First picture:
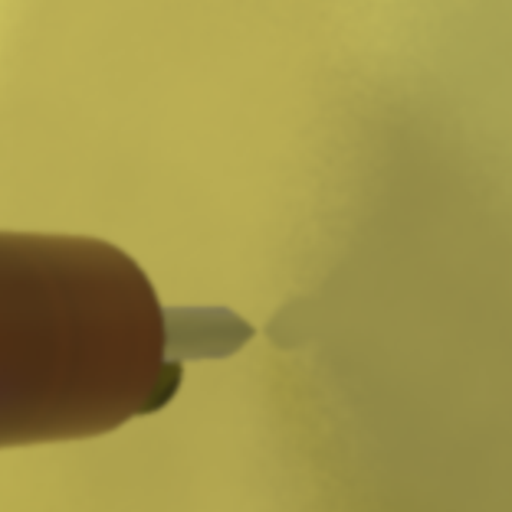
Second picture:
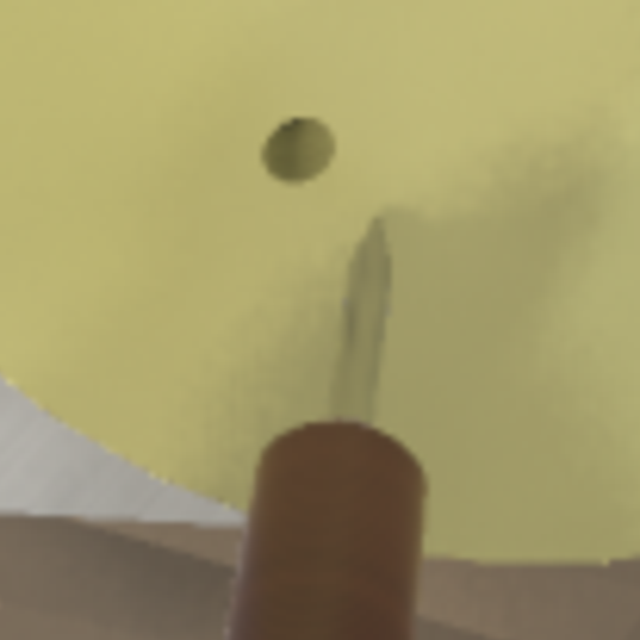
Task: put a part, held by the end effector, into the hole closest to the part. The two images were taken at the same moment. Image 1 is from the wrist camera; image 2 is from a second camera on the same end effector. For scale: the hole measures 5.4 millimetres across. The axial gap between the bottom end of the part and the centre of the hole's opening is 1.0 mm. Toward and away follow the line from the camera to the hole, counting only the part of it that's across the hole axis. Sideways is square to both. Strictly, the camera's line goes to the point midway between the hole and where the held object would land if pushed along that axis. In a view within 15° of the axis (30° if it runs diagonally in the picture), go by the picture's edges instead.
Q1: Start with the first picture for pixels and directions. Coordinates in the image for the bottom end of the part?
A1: (253, 331)
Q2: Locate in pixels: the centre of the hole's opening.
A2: (144, 375)
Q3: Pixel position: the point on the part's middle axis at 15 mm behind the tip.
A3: (142, 334)
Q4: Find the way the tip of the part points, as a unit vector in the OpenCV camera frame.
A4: [0.42, 0.00, 0.91]
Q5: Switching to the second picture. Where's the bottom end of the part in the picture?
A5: (377, 217)
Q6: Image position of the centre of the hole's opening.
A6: (299, 150)
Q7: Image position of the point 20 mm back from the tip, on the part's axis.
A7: (346, 446)
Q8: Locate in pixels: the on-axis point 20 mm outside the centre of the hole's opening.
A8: (360, 330)
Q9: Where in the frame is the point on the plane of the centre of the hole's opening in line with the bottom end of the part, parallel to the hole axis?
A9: (374, 208)
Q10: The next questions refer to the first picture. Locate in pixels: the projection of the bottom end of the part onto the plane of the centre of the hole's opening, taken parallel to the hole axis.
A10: (259, 337)
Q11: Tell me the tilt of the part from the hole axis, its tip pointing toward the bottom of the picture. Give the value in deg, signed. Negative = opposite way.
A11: -17
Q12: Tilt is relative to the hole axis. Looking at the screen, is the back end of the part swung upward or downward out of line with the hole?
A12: downward
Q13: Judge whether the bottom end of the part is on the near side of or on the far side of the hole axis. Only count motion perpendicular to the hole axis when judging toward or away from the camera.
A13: near side
